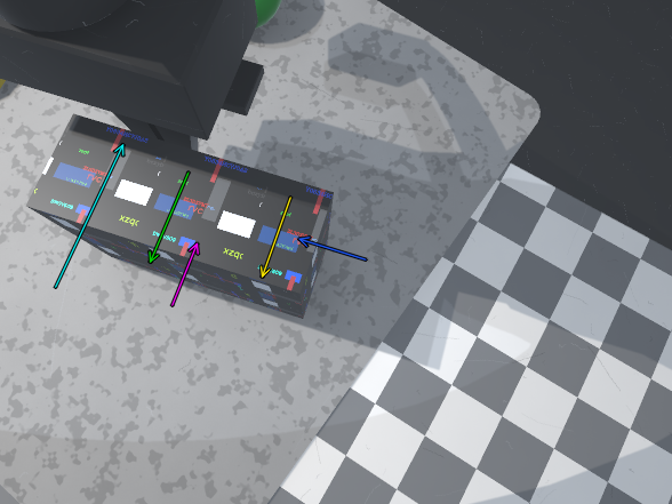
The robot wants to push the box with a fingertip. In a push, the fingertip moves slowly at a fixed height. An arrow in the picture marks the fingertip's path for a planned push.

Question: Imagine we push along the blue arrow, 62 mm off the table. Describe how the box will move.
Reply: It slides along with almost no turn.
